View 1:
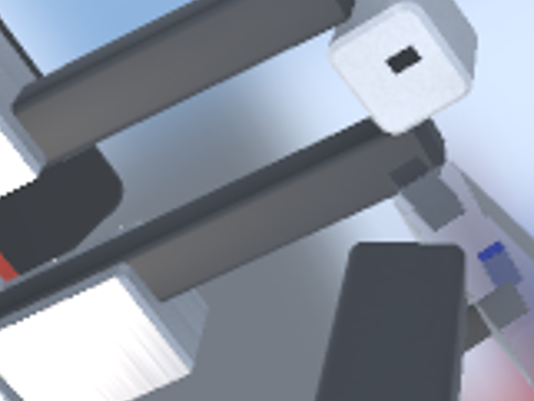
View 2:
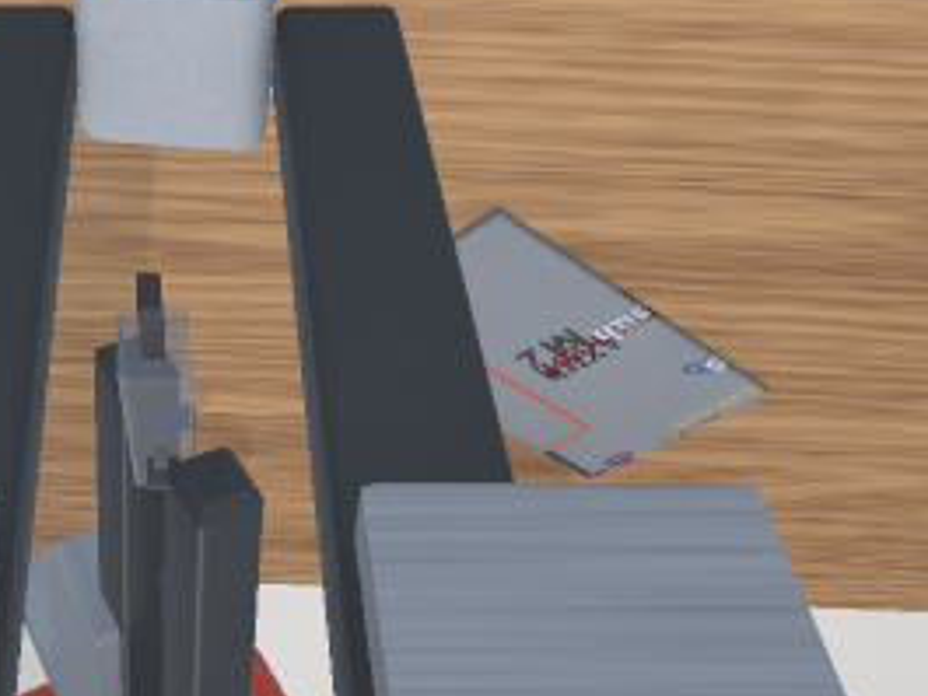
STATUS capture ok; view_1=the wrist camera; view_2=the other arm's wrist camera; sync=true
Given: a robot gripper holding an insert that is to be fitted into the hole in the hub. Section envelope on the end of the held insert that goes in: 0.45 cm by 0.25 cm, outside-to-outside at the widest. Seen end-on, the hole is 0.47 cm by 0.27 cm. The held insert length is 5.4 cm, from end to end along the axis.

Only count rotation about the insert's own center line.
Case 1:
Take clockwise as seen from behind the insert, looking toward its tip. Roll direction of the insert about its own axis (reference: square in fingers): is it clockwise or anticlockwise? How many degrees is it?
28° anticlockwise
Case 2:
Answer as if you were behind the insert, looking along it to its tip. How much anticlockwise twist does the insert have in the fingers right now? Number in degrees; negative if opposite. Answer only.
28
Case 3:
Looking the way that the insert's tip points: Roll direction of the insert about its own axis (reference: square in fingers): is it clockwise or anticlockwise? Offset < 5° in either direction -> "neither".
Anticlockwise
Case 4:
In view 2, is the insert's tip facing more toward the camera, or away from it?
Toward
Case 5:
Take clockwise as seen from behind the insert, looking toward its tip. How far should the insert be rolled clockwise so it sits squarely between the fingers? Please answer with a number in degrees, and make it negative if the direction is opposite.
28
